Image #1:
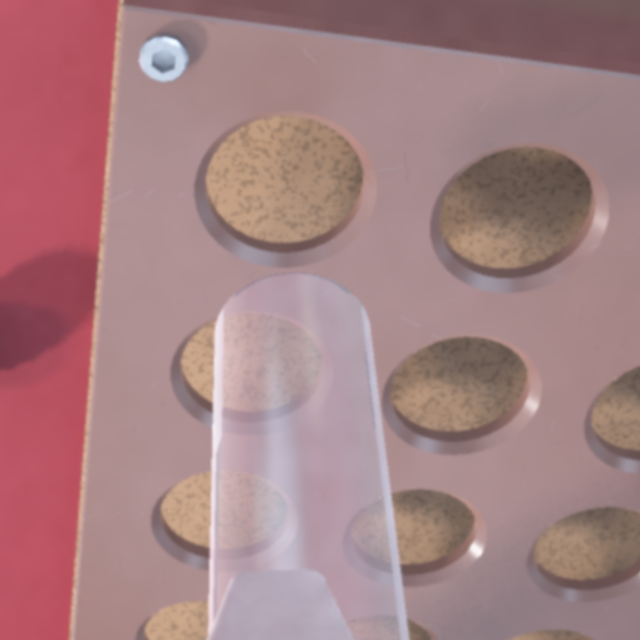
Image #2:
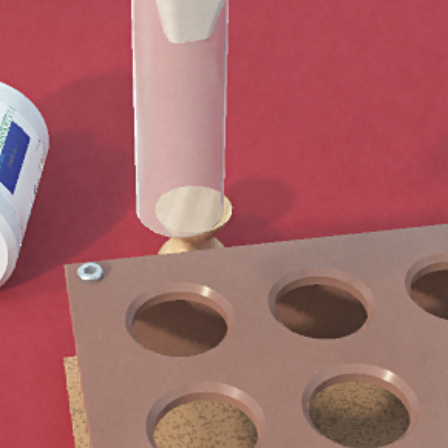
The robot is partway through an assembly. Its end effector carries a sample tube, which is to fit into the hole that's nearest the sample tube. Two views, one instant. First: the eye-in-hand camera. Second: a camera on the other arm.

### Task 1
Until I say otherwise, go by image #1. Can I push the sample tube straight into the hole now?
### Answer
Yes. It's lined up and straight, so guide it straight in.
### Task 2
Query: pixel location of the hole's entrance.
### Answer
(285, 193)
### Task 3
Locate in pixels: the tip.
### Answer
(292, 330)
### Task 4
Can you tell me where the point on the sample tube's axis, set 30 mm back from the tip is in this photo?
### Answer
(302, 520)
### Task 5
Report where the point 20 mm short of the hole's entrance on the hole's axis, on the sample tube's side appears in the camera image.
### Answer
(290, 282)
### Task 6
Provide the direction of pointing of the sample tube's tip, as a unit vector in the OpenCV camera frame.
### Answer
[-0.03, -0.65, 0.76]
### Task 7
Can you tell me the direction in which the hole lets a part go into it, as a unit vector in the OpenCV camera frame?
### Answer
[-0.03, -0.65, 0.76]
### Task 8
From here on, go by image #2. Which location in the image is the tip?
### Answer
(180, 213)
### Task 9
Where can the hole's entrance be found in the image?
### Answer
(180, 318)
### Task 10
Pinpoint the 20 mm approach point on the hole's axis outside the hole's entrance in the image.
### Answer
(180, 247)
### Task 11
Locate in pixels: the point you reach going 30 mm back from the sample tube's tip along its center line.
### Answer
(180, 89)
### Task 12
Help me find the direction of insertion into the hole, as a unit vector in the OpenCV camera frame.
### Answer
[-0.03, 0.79, 0.61]
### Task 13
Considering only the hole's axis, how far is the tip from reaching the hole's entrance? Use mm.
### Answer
29.2 mm
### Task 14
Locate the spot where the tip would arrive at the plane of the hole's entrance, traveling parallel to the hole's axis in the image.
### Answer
(180, 318)
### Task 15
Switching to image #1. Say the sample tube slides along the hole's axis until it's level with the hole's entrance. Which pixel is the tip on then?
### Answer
(285, 193)
